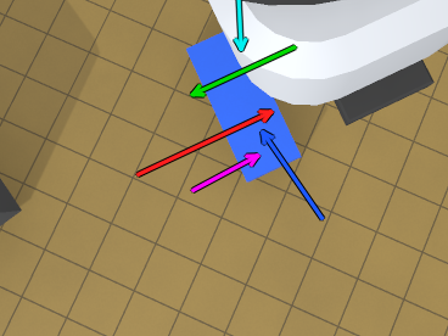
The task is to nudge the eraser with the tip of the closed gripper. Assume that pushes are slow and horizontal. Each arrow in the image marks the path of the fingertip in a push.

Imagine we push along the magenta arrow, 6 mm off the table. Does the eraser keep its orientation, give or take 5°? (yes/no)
no
